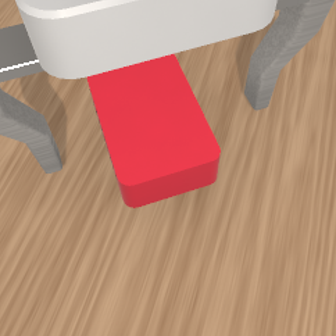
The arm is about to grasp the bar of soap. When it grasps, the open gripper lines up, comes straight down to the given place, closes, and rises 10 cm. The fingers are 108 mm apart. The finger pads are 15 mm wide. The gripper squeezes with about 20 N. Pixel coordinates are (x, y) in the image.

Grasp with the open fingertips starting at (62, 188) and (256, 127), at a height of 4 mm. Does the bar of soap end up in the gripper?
Yes
